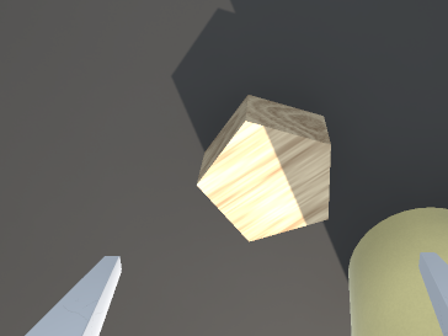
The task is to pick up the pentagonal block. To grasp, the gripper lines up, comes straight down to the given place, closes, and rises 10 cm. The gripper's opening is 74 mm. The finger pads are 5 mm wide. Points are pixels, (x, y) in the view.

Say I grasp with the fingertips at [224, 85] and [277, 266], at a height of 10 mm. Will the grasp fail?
No.
